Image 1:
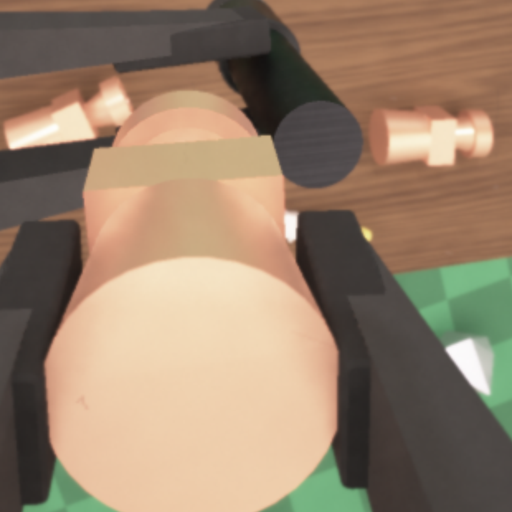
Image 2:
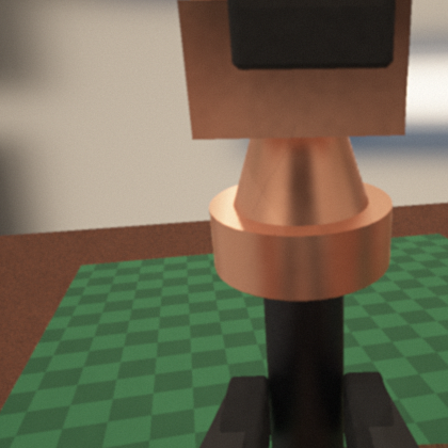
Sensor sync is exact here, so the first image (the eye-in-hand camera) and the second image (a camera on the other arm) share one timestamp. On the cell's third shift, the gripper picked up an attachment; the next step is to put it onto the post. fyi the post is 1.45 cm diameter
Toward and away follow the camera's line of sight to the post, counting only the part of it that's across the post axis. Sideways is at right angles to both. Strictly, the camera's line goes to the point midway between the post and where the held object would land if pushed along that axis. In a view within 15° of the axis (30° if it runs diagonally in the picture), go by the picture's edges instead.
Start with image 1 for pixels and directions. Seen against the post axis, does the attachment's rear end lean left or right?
Left
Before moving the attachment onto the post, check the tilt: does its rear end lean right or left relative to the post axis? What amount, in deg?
Left, 4°
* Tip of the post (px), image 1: (318, 145)
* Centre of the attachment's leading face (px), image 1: (187, 162)
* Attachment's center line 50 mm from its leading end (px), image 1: (192, 372)
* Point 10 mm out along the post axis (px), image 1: (335, 170)
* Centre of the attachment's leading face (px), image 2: (302, 259)
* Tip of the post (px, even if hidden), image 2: (301, 222)
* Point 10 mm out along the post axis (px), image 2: (300, 164)
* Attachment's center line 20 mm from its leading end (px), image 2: (298, 107)
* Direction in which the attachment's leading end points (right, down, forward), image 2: [0.01, 0.91, 0.40]
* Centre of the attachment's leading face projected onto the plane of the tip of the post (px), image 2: (303, 266)
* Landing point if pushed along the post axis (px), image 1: (186, 159)
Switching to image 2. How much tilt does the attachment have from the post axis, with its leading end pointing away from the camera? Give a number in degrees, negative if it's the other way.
5
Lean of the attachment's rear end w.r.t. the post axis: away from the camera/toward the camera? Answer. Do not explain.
Toward
